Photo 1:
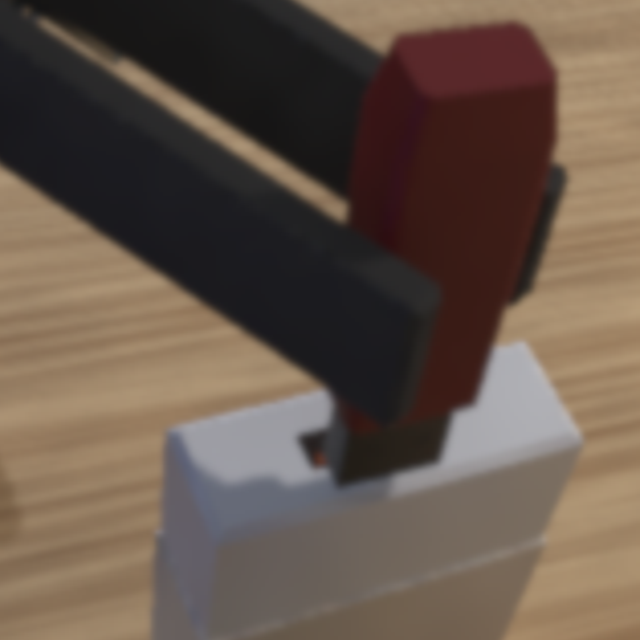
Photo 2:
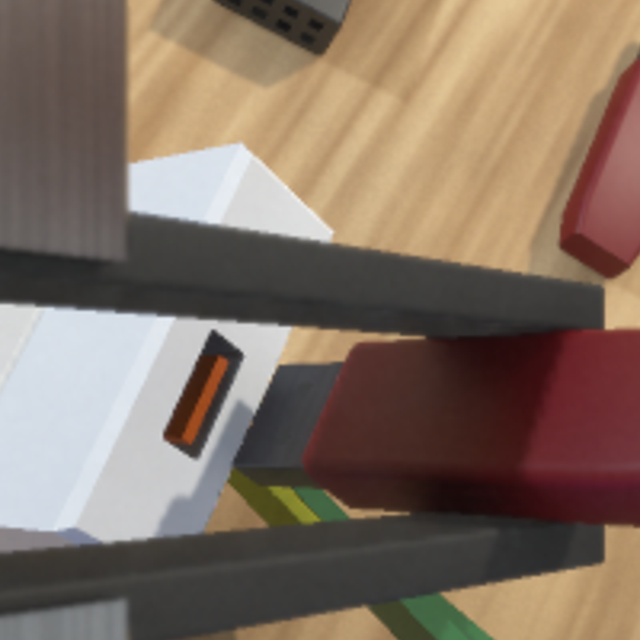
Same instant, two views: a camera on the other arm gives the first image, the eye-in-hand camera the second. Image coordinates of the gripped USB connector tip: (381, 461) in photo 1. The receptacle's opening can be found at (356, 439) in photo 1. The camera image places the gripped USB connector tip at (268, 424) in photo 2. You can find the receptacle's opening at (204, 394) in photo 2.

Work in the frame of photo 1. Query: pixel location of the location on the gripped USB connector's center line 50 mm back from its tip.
(471, 80)
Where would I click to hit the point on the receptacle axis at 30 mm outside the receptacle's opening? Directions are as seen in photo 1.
(399, 246)
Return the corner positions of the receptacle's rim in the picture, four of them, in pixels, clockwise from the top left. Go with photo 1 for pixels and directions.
(294, 434), (398, 408), (417, 443), (312, 471)
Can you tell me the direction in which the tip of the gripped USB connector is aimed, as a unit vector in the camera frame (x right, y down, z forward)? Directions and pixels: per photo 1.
[-0.21, 0.55, 0.81]
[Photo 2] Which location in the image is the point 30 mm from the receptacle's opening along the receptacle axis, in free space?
(436, 392)
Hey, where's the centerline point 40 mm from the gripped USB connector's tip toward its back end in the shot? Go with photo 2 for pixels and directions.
(600, 426)
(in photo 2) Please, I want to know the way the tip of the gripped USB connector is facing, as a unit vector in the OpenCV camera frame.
[-0.80, 0.00, 0.60]
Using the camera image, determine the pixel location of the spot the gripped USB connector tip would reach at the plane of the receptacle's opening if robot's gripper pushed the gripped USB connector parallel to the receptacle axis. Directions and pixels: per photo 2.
(243, 424)
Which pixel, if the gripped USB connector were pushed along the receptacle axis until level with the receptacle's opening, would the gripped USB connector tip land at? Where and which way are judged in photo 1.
(376, 481)
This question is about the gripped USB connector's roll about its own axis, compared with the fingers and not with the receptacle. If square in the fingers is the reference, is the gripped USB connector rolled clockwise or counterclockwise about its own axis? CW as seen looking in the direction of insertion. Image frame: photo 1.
clockwise
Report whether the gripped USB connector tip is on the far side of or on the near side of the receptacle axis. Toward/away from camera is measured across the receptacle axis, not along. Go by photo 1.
near side
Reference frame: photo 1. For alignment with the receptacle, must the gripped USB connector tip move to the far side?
yes
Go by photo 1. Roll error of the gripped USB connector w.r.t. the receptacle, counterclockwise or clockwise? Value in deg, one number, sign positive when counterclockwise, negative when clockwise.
-2.0
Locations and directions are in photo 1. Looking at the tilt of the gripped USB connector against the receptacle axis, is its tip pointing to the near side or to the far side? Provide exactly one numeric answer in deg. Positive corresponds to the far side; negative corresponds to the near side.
-0.6
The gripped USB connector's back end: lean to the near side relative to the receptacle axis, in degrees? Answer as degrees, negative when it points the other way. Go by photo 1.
-0.6
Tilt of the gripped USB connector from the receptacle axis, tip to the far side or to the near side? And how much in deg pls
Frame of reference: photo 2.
far side, 0.8°
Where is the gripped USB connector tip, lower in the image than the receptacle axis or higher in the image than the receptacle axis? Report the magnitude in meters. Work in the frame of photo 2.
lower, 0.0030 m
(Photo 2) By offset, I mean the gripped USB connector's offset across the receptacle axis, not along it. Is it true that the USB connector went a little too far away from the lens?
Yes
